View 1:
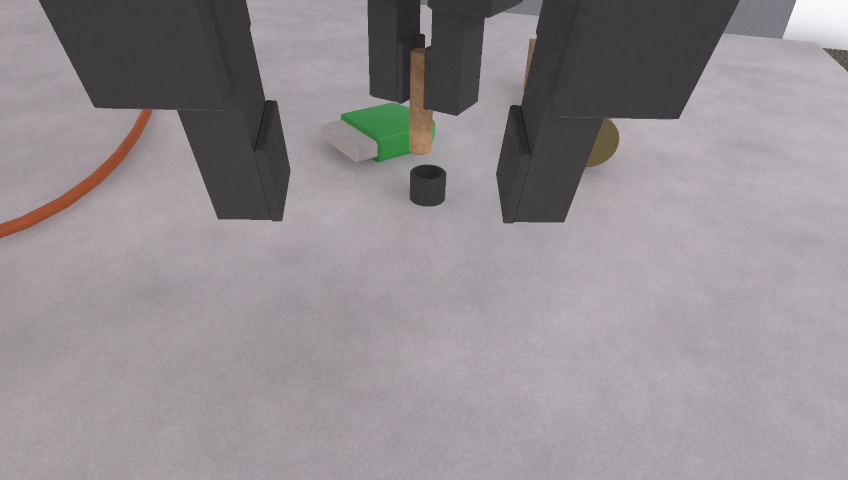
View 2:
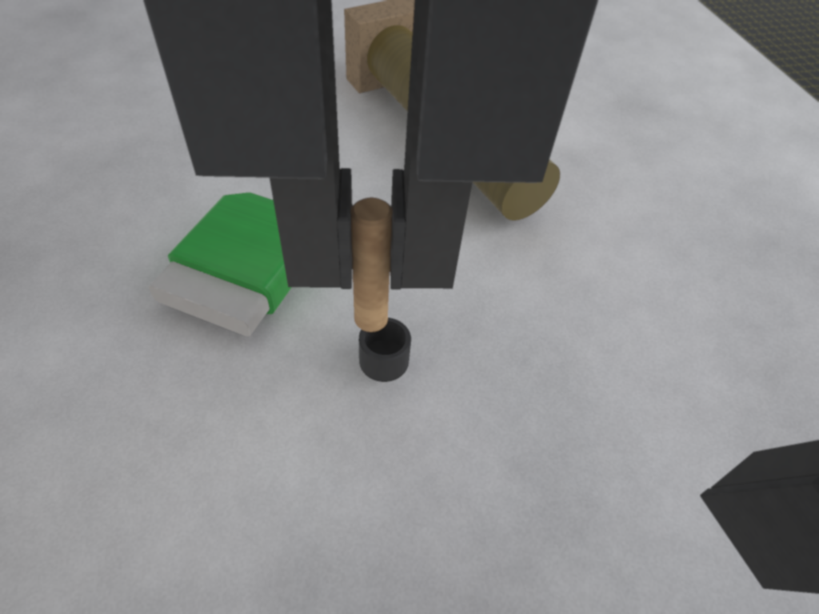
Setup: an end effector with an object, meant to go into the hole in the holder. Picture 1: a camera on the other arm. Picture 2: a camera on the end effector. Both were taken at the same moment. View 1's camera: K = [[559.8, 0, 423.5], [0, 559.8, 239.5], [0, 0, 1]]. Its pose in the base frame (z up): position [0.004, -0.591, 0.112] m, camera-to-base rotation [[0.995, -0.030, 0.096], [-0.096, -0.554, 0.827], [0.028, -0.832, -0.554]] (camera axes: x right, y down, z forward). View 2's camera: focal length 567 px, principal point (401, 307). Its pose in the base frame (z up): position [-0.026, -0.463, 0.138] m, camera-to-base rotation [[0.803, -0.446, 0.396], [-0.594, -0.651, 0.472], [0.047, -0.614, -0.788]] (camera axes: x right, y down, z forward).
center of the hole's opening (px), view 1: (428, 172)
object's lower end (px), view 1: (420, 151)
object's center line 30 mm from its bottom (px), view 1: (422, 74)
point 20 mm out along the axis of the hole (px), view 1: (429, 124)
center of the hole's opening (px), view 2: (385, 337)
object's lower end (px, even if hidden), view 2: (370, 319)
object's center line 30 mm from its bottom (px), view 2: (371, 237)
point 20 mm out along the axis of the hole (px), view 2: (387, 290)
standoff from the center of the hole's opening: 8.1 mm
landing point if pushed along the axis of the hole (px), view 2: (370, 337)
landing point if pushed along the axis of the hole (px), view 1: (419, 169)

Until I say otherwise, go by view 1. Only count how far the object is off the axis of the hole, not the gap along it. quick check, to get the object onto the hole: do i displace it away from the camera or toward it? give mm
toward the camera, 1.8 mm

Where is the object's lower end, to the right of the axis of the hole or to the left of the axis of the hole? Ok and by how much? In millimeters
left, 3.4 mm

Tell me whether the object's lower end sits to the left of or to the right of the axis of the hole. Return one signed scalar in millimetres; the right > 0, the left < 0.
-3.4

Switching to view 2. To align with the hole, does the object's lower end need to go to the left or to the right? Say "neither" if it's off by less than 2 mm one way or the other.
right

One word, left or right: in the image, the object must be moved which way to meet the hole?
right
